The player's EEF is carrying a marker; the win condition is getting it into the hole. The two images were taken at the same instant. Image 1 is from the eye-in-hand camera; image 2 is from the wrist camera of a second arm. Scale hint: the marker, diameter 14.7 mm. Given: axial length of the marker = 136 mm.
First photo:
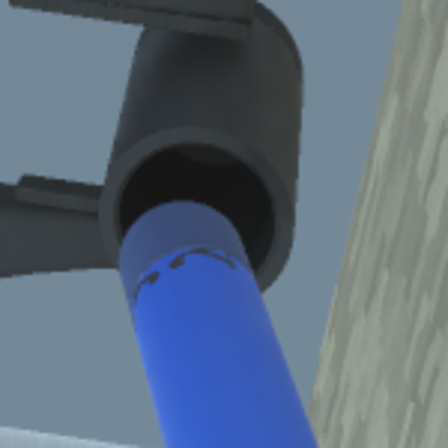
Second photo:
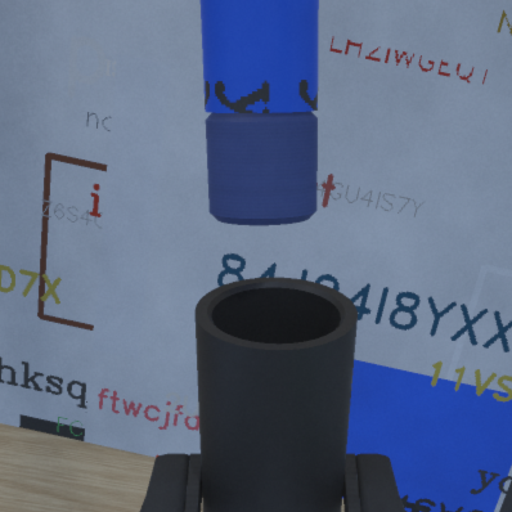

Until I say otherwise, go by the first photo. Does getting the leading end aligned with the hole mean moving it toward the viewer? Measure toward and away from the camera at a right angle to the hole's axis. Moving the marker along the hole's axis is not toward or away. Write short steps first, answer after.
The first photo: leading end at [180, 259], hole at [197, 223]
The second photo: leading end at [263, 218], hole at [276, 310]
Let g be the gap along the axis, d the offset away from the first photo's camera, and s the offset to the right in the first photo
s ≈ -1.3 mm
In the first photo it looks 4.3 mm out along the axis: 0.42 g + 0.91 d + 0.01 s = 4.3
In the second photo it looks 12.5 mm out along the axis: 0.9 g - 0.04 d + 0.44 s = 12.5
Solving: g = 14.4 mm, d = -1.9 mm
Answer: no
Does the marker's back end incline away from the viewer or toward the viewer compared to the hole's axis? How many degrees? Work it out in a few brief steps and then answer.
Leading end at [180, 259]
30 mm back along its center line: [219, 380]
If it were straight, that would be at [160, 385]
The difference has a component of 13.3 px toward the viewer
At about 8.45 px/mm, that's 13.3 / 8.45 = 1.6 mm
Its back end leans asin(1.6 / 30) = 3° that way, so its leading end points away from the viewer
Answer: 3 degrees toward
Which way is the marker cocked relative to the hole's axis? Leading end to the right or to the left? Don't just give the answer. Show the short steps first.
Leading end at [180, 259]
30 mm back along its center line: [219, 380]
If it were straight, that would be at [160, 385]
The difference has a component of 56.8 px to the right
At about 9.55 px/mm, that's 56.8 / 9.55 = 5.9 mm
Its back end leans asin(5.9 / 30) = 11° that way, so its leading end points to the left
Answer: left
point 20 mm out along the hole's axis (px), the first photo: [186, 298]
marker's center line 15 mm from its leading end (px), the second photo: [261, 99]
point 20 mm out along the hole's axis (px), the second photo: [279, 174]
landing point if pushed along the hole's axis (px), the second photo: [262, 313]
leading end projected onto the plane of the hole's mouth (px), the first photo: [188, 206]
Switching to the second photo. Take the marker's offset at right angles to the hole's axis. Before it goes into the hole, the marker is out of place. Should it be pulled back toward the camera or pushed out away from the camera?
Pushed out
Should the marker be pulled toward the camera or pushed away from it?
pushed
